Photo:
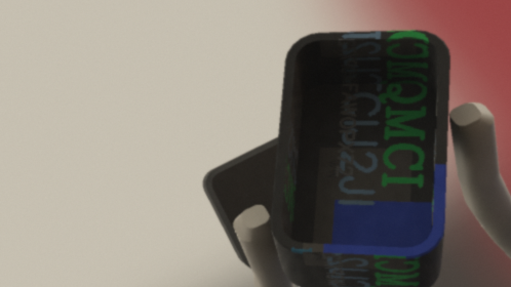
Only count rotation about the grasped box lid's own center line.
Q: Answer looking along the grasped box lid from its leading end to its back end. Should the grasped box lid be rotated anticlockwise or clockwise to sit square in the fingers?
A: anticlockwise

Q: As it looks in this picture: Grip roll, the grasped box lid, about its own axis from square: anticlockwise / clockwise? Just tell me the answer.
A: clockwise

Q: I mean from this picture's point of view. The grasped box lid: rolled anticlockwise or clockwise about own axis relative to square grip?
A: clockwise
